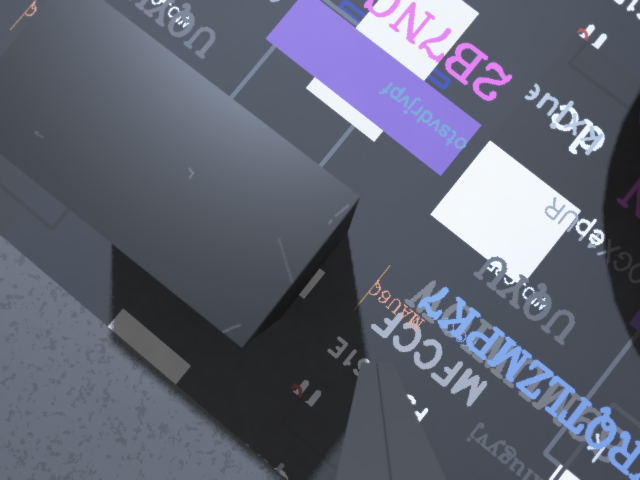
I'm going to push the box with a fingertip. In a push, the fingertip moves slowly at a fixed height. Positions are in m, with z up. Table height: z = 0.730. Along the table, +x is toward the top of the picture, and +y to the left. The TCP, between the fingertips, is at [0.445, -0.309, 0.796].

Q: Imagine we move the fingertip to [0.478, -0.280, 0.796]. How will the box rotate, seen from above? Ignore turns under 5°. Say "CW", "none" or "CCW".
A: none

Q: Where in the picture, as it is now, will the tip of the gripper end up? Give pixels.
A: [246, 246]
